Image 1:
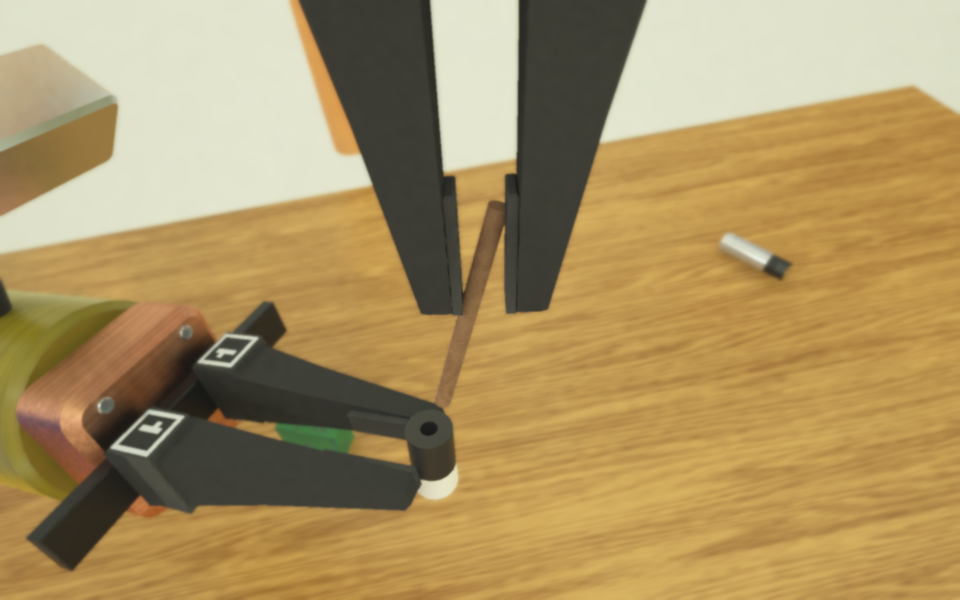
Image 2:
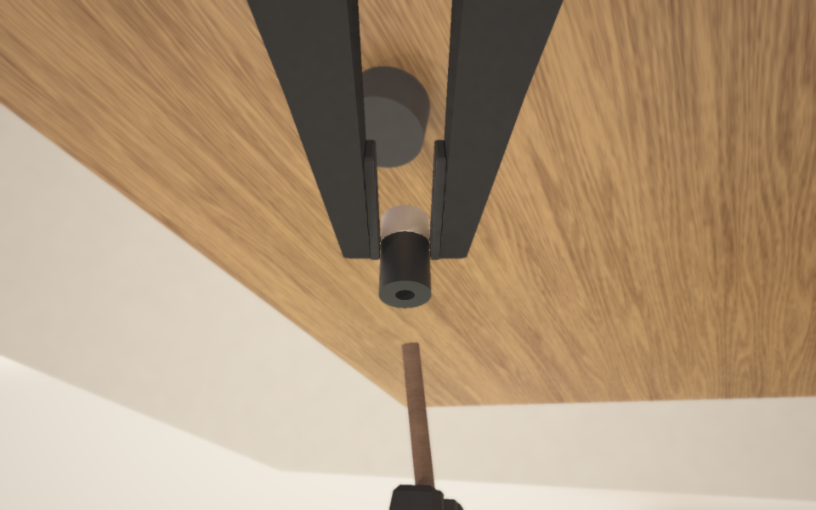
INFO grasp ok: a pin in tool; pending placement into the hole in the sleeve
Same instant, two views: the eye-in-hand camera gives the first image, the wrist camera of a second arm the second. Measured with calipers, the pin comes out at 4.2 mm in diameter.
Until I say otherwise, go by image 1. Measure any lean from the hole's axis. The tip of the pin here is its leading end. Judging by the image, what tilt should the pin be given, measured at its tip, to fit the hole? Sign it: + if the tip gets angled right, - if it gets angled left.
15°

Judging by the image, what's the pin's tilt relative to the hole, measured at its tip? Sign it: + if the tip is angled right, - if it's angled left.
-15°
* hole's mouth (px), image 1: (428,428)
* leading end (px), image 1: (442,401)
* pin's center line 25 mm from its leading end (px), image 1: (463,328)
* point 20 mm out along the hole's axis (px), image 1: (421,376)
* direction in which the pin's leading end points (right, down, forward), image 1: [-0.22, 0.76, 0.61]
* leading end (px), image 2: (410,344)
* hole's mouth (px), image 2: (405,295)
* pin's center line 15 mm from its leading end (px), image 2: (417,410)
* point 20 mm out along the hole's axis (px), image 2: (405,373)
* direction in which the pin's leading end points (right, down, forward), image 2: [-0.10, -0.92, 0.37]
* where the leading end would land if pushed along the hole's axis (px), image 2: (410,304)
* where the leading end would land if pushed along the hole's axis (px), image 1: (445,428)
